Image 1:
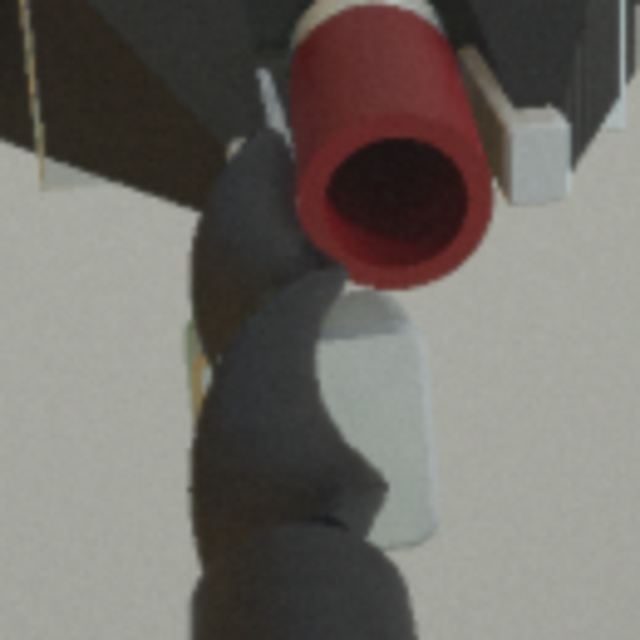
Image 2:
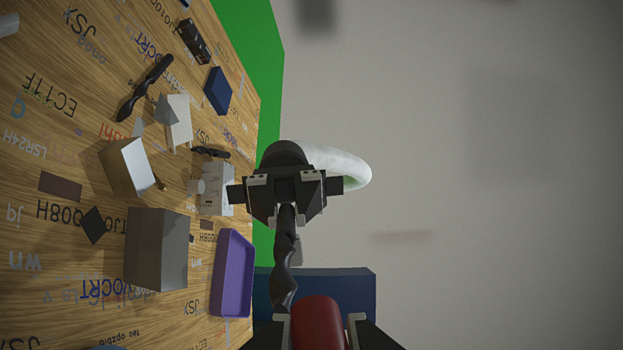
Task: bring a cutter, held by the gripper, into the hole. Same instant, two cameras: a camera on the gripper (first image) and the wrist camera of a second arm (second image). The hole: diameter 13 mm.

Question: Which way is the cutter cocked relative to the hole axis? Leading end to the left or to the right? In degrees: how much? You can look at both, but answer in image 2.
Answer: left, 1.3°

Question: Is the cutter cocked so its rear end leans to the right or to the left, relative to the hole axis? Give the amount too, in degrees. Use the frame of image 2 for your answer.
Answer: right, 1.3°

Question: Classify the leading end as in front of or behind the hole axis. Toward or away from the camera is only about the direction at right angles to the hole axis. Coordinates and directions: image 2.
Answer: behind

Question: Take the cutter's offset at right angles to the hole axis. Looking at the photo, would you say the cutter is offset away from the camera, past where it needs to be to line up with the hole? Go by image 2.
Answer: Yes

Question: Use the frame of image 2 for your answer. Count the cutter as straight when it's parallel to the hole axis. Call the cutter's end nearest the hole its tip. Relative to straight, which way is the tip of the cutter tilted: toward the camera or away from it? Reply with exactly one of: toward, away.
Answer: toward

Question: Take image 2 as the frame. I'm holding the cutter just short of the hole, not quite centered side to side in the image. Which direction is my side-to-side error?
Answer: Leftward.

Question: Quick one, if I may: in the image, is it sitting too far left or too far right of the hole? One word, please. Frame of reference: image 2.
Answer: left

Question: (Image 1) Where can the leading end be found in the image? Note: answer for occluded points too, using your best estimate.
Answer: (261, 194)

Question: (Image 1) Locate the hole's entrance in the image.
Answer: (396, 203)

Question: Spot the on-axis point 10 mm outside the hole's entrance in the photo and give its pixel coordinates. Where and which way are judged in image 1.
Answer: (405, 254)

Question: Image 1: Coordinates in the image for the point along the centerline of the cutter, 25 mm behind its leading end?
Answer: (273, 322)

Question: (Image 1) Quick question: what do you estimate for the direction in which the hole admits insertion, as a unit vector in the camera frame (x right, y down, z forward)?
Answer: [-0.03, -0.25, 0.97]

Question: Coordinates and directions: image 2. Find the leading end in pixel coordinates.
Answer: (282, 315)

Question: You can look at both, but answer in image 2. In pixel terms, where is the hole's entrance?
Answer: (314, 312)

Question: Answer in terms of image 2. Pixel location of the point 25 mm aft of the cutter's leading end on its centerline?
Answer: (283, 277)

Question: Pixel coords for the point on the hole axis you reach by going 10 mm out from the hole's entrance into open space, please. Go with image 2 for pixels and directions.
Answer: (311, 294)

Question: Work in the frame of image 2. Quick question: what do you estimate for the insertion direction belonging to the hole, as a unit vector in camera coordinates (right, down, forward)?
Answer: [0.10, 0.25, -0.96]

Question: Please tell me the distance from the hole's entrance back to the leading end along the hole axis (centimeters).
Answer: 0.18 cm

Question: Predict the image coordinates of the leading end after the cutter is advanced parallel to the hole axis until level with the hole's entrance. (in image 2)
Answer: (282, 318)

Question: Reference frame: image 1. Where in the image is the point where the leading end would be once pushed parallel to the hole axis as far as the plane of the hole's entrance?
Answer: (261, 185)
